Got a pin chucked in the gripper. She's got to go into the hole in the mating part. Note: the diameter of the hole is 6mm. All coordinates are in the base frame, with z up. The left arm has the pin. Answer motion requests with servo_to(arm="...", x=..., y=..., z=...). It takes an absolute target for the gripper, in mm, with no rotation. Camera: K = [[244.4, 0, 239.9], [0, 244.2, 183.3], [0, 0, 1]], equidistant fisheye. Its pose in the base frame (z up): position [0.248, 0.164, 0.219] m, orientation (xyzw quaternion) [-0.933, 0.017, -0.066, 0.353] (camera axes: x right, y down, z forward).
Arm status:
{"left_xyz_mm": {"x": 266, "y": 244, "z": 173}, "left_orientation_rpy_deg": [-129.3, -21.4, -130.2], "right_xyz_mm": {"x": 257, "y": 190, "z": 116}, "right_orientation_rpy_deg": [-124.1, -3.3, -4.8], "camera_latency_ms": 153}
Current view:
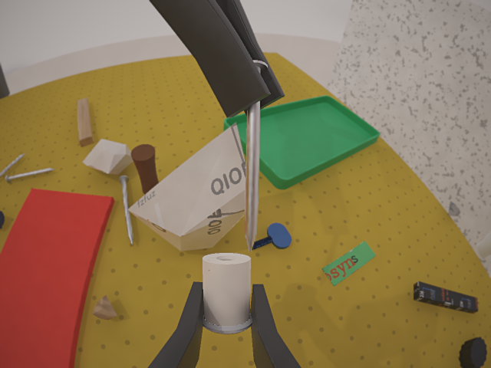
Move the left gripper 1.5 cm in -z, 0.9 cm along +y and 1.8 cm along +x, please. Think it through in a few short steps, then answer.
Now at {"x": 266, "y": 244, "z": 173}
Move by {"x": 18, "y": 9, "z": -15}
x: 266 + 18 = 284
y: 244 + 9 = 253
z: 173 - 15 = 158
=> servo_to(arm="left", x=284, y=253, z=158)
